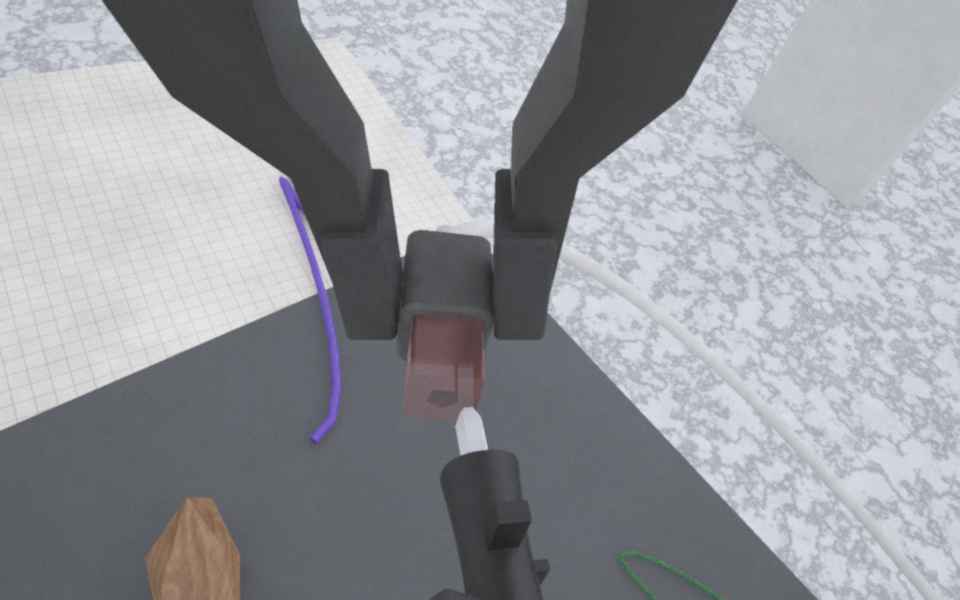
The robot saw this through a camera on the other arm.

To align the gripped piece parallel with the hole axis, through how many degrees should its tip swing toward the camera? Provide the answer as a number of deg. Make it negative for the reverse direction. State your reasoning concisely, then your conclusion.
If it were straight, the gripped piece would be seen about 56° from end-on
It's seen about 58° from end-on
Its tail end leans 58 - 56 = 2° away from the camera, so its tip points toward the camera
Final answer: -2
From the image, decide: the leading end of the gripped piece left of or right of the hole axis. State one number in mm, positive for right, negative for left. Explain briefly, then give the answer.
Tip at [467, 410], hole at [442, 398]
Gap along the axis ≈ 0.3 mm
Pushed straight in, it lands at [467, 408]
Its miss has a component of 25.0 px right
Scale that way ≈ 8.2 px/mm
Offset = 25.0 / 8.2 = 3.0 mm
Final answer: +3.0
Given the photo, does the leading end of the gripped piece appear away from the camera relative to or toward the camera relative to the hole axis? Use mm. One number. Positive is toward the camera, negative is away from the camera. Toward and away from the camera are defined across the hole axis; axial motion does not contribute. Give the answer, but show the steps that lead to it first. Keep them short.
Tip at [467, 410], hole at [442, 398]
Gap along the axis ≈ 0.3 mm
Pushed straight in, it lands at [467, 408]
Its miss has a component of 9.8 px away from the camera
Scale that way ≈ 4.69 px/mm
Offset = 9.8 / 4.69 = 2.1 mm
Final answer: -2.1
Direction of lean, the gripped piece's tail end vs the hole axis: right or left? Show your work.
Tip at [467, 410]
20 mm back along its center line: [498, 573]
If it were straight, that would be at [468, 574]
The difference has a component of 30.8 px right
At about 9.67 px/mm, that's 30.8 / 9.67 = 3.2 mm
Its tail end leans asin(3.2 / 20) = 9° that way, so its tip points left
Final answer: right
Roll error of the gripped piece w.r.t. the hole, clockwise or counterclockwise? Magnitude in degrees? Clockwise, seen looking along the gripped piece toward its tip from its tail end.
0°
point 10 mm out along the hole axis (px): [440, 473]
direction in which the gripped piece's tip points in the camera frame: [-0.18, -0.74, 0.65]
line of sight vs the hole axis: 55°
